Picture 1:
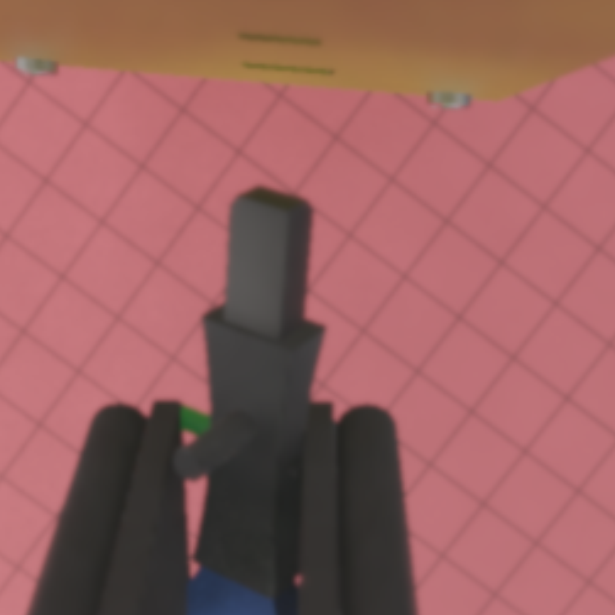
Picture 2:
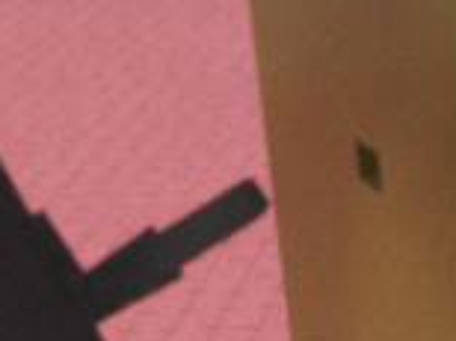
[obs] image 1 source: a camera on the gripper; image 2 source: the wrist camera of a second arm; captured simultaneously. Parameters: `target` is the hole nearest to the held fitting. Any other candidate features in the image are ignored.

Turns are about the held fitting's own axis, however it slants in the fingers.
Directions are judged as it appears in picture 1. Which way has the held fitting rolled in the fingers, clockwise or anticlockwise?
clockwise
